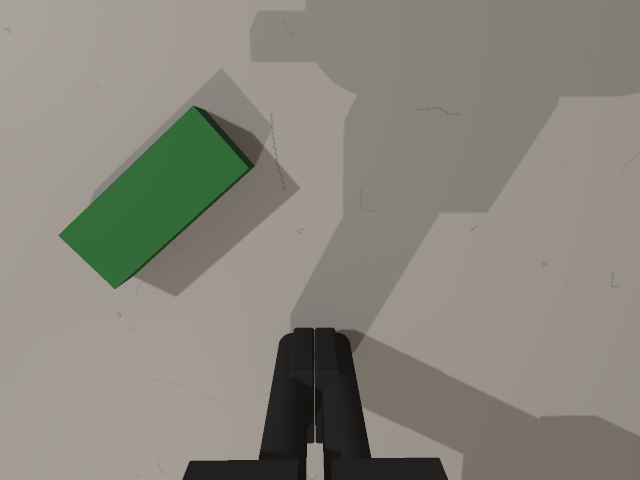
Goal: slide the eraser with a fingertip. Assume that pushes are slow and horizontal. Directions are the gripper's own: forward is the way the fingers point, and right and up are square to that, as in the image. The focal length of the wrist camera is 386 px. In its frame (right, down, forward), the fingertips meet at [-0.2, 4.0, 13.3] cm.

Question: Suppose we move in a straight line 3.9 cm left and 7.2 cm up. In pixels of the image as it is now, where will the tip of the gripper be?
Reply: [183, 140]

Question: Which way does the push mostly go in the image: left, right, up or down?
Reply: up

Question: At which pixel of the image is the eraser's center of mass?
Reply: [160, 199]

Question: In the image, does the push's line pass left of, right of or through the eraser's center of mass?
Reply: Right of it

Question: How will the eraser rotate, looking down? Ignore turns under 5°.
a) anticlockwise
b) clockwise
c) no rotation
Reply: a

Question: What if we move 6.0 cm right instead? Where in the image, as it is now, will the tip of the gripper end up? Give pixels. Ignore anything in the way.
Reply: [487, 356]
